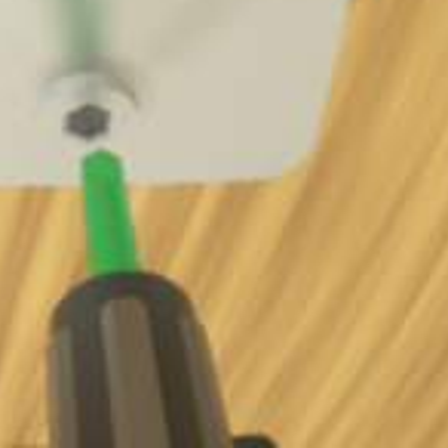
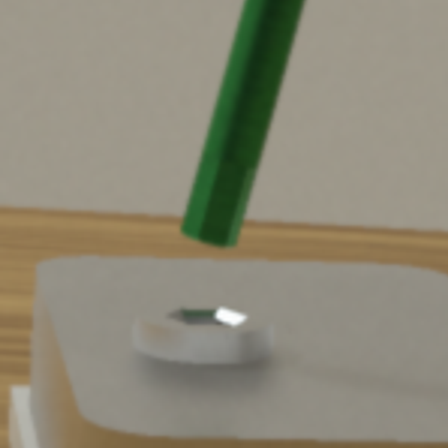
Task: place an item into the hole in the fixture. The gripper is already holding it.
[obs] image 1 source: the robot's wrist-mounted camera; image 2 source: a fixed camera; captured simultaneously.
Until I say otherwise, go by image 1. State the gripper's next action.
Swing the item's rear end 14° to the far side, pivoting on its leading end. Shift the item 1.0 mm left. Then slide it straight in.
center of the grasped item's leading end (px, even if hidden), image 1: (100, 165)
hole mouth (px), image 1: (88, 125)
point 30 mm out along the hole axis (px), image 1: (105, 264)
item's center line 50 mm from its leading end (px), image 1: (128, 374)
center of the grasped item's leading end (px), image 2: (207, 241)
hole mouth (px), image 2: (204, 317)
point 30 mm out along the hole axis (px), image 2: (216, 65)
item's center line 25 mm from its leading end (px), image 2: (264, 38)
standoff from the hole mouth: 9.2 mm
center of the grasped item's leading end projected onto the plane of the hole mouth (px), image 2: (203, 318)
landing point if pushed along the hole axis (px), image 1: (95, 126)
